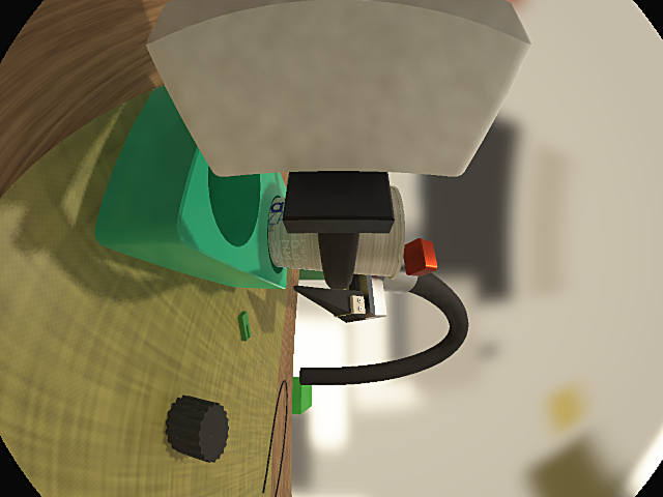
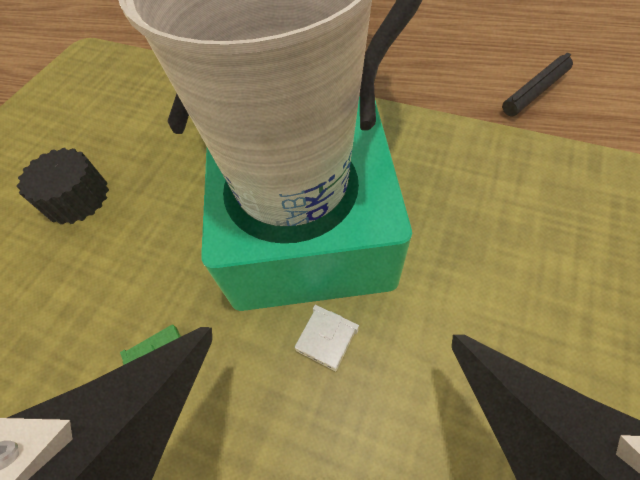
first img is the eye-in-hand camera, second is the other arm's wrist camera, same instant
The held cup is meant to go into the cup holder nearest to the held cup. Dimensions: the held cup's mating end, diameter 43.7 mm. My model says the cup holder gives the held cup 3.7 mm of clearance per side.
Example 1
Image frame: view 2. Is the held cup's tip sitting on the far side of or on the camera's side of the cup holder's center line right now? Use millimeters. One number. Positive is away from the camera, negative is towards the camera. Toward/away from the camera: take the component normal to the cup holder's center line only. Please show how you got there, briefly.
View 2: tip at (290, 177), cup holder at (290, 184)
View 1: tip at (277, 232), cup holder at (278, 234)
Let g be the gap along the axis, d the offset away from view 2's camera, and s the offset to the right in view 2
s ≈ 0.6 mm
In view 2 it looks 2.6 mm out along the axis: 0.64 g + 0.77 d = 2.6
In view 1 it looks -0.6 mm out along the axis: 0.97 g - 0.24 d + 0.06 s = -0.6
Solving: g = 0.1 mm, d = 3.3 mm
Answer: 3.3
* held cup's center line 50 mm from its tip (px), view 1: (356, 232)
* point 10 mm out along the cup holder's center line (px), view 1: (293, 234)
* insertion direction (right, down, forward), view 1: [-1.00, 0.00, 0.00]
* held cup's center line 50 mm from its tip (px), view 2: (267, 58)
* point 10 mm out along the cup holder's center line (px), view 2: (287, 167)
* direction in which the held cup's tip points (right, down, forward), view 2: [0.06, 0.51, 0.86]
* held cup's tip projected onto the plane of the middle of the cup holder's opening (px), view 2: (290, 178)
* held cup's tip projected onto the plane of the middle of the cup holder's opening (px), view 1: (277, 232)
